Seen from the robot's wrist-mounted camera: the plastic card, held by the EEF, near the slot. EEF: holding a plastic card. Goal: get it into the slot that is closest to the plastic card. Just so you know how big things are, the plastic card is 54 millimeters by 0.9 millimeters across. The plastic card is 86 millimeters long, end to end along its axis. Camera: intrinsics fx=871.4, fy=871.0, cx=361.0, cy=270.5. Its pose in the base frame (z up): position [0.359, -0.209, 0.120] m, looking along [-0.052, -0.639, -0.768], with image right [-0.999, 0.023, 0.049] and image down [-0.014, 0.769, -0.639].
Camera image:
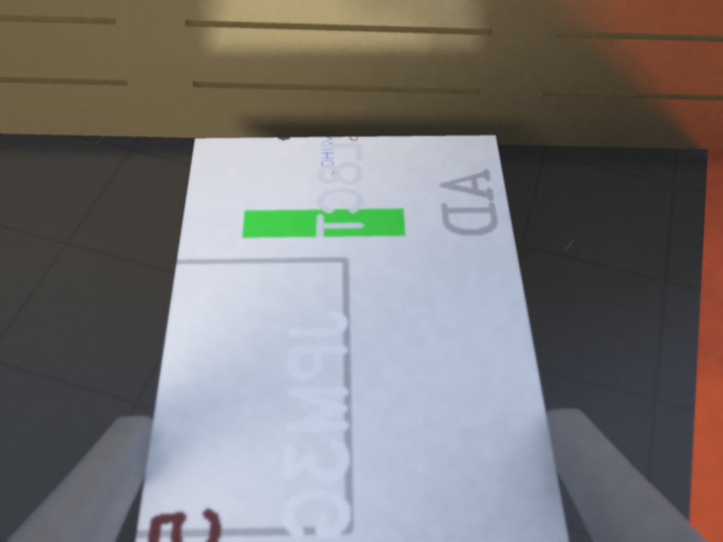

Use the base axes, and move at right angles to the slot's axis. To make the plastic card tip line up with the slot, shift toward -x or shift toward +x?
+x

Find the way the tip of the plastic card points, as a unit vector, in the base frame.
[0.00, -1.00, 0.00]

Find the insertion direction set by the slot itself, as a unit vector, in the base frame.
[0.00, -1.00, 0.00]

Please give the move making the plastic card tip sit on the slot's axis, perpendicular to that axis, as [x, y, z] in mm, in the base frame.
[1.4, 0.0, 0.8]

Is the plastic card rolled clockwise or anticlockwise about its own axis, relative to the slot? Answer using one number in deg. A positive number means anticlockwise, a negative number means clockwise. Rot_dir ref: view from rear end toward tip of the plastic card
2

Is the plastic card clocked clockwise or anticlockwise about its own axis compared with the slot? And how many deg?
2° anticlockwise

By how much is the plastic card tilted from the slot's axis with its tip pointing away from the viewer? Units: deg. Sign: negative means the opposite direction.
0

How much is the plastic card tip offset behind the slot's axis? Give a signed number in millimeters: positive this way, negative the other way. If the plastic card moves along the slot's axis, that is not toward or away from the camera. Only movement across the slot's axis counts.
0.9

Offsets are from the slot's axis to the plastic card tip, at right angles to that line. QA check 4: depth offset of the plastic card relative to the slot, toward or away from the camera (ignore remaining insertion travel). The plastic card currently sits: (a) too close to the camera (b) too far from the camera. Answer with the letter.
b

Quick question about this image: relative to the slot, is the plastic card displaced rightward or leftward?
It's displaced rightward.

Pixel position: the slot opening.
(337, 88)

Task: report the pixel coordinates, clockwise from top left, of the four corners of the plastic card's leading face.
(203, 137), (487, 134), (487, 138), (203, 141)

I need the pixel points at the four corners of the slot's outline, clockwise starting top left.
(197, 81), (475, 88), (474, 94), (198, 87)

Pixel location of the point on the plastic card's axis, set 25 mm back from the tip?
(347, 241)

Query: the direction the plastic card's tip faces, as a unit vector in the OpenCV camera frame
[-0.02, -0.77, 0.64]

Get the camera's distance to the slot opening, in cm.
16.9 cm

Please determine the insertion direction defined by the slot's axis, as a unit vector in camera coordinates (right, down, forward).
[-0.02, -0.77, 0.64]

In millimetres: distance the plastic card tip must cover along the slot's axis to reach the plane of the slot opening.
13.2 mm

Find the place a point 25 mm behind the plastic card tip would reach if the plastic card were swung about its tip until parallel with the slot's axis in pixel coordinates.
(347, 241)

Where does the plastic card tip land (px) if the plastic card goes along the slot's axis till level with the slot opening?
(345, 91)
